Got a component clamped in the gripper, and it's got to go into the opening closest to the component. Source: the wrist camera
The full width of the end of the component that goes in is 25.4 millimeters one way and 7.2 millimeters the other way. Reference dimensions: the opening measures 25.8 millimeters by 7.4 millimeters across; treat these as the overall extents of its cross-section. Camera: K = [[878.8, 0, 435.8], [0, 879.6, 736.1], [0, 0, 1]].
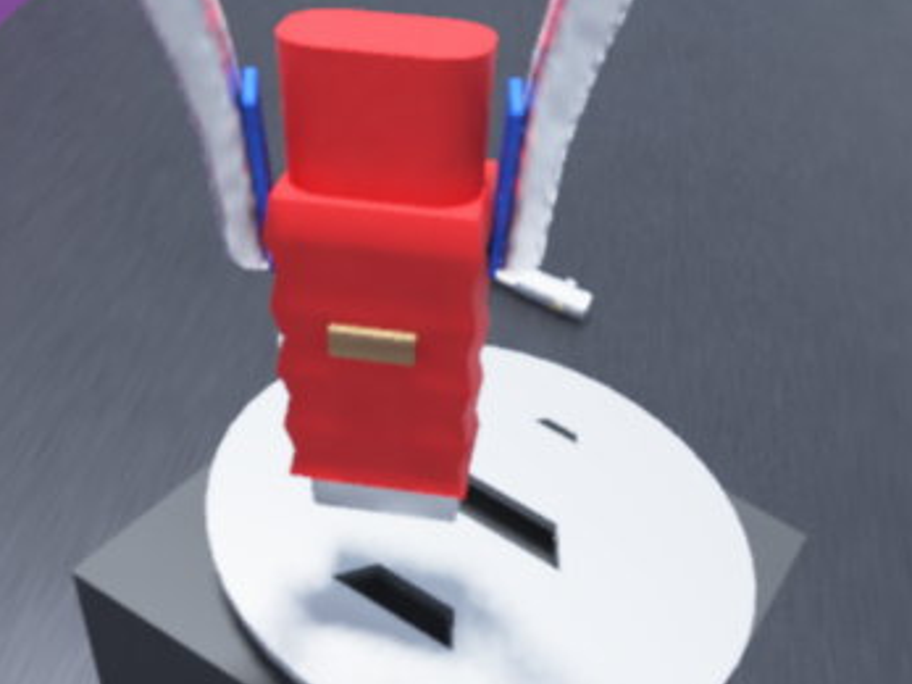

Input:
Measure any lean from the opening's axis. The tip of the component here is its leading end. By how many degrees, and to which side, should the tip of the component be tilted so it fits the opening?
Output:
8.7° to the left
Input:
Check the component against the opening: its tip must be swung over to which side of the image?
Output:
Left
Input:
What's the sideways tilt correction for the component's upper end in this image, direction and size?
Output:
Right, 8.7°
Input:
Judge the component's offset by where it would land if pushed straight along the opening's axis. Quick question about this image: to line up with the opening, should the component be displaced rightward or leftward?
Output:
It should be displaced rightward.
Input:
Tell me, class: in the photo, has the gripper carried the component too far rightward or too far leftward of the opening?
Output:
It has carried it too far leftward.
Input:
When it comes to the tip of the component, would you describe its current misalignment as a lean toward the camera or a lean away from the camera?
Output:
Toward
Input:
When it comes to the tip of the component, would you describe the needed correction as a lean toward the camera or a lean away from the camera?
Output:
Away
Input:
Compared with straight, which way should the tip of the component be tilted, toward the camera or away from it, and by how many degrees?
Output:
Away from the camera, 6.6°
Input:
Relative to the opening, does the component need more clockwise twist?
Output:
Yes.
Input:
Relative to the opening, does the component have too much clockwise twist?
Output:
No.
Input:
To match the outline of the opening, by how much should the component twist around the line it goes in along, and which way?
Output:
Clockwise, 22.1°.
